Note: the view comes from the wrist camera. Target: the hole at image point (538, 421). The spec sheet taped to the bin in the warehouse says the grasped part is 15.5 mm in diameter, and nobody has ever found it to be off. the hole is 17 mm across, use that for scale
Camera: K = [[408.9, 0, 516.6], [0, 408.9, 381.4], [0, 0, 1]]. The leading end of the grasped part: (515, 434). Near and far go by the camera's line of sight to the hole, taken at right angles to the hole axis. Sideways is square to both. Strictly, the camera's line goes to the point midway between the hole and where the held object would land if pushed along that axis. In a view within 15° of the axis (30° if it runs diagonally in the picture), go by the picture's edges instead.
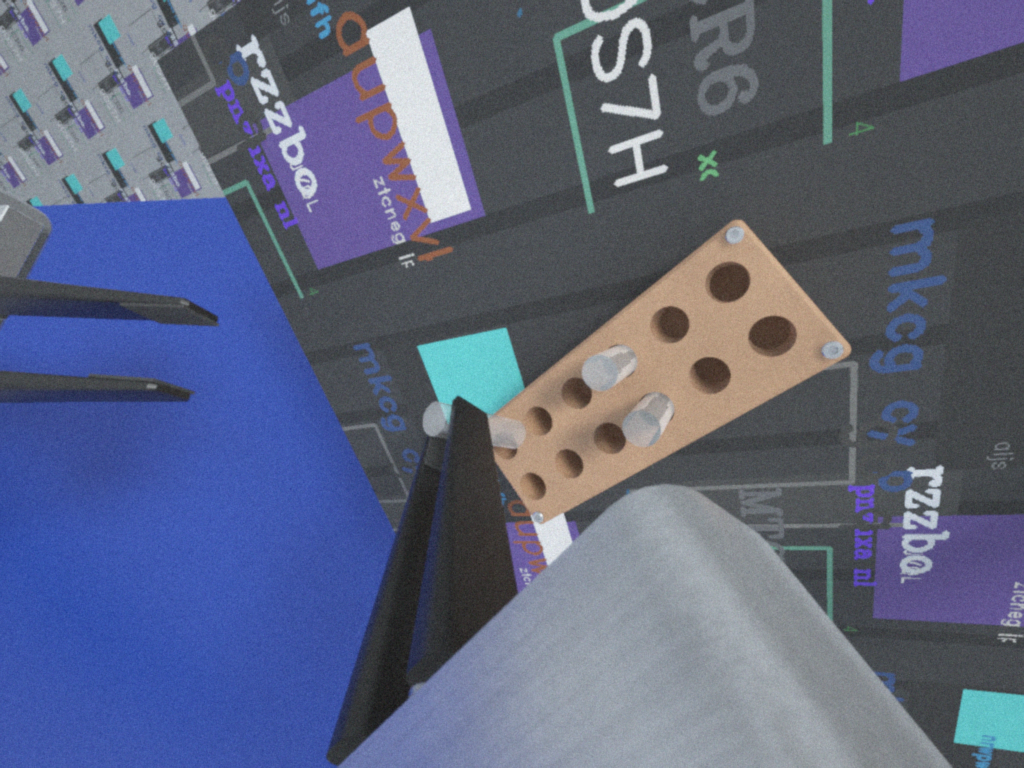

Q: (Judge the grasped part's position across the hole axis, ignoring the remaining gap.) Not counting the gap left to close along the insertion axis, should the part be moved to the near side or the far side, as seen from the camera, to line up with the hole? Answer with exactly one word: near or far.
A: near
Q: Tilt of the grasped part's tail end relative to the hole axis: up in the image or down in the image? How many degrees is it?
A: Up, 25 degrees
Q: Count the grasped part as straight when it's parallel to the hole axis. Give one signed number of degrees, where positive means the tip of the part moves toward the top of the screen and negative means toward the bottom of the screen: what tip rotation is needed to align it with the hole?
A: 25
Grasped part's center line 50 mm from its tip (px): (448, 421)
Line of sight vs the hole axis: 31 degrees
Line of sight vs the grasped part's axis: 39 degrees
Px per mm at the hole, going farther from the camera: 1.5
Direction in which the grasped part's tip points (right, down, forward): [0.61, 0.22, 0.76]
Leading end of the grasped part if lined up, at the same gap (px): (532, 425)
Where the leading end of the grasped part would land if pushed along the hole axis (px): (522, 430)
